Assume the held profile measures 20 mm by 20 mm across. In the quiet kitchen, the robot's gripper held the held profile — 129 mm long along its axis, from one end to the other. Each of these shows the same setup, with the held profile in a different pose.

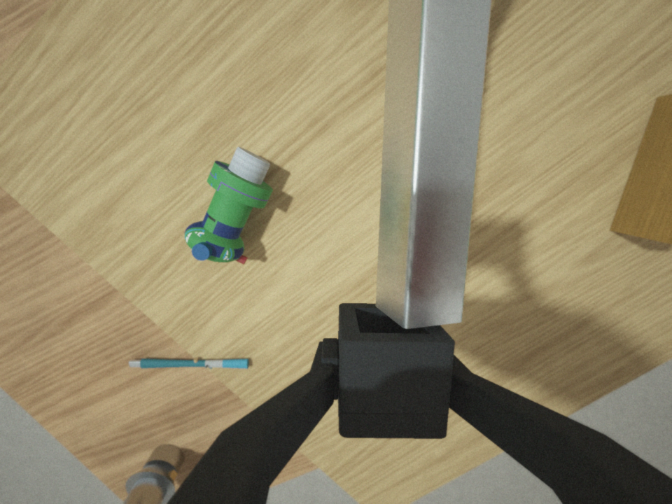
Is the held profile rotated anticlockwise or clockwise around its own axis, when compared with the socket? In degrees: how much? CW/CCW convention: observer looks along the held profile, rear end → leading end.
Anticlockwise, 17°
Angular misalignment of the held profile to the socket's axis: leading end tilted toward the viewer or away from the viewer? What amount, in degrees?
0°
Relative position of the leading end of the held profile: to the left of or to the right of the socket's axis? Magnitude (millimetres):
Right, 8 mm
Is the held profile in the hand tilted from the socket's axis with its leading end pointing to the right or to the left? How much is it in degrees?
0°
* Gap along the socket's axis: 2 mm

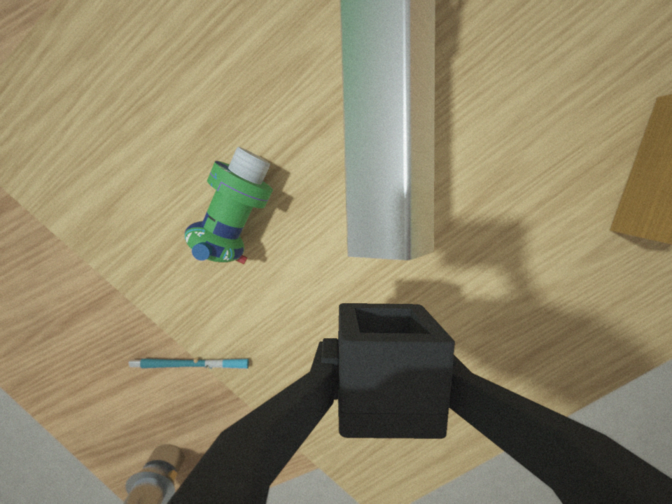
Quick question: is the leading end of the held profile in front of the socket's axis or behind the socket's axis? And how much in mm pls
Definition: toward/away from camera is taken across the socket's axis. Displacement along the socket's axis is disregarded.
In front, 2 mm
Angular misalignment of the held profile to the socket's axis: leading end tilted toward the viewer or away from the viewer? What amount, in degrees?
Toward, 1°
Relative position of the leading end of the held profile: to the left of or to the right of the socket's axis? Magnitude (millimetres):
0 mm
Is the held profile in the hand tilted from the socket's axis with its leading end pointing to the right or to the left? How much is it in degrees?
Right, 4°
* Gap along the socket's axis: 22 mm

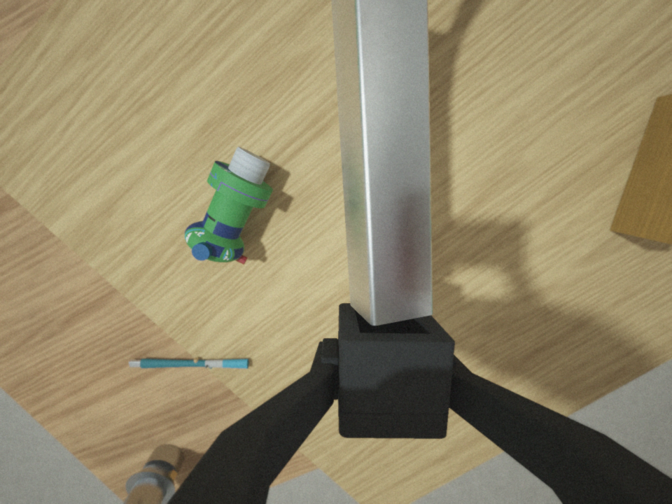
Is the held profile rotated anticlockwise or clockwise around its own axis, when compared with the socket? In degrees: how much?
Anticlockwise, 15°
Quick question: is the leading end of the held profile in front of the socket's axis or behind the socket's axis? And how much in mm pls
0 mm
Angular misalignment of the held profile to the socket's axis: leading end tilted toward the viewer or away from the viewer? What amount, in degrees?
Away, 1°
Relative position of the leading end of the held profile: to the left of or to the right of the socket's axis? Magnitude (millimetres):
0 mm
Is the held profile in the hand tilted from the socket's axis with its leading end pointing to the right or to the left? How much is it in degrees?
Right, 5°
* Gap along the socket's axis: 4 mm

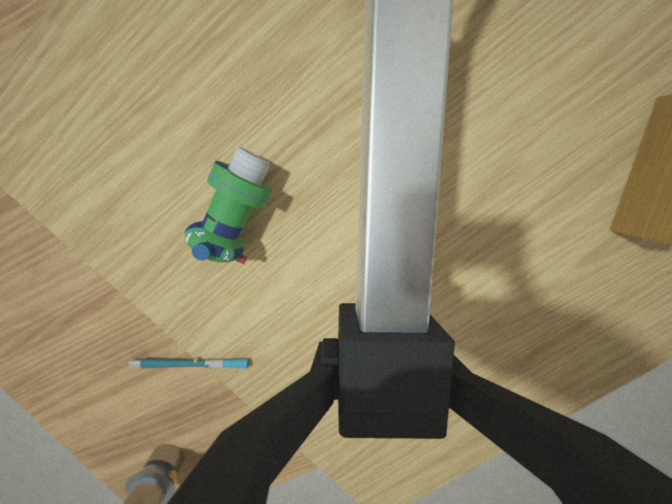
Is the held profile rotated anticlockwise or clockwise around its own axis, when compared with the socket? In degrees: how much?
0°
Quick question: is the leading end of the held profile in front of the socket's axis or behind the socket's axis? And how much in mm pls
0 mm
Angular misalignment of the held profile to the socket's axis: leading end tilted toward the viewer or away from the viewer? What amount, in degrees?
0°
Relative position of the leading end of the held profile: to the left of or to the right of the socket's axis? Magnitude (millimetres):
0 mm
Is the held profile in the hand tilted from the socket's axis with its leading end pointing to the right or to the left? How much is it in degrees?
0°
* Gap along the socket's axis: 0 mm
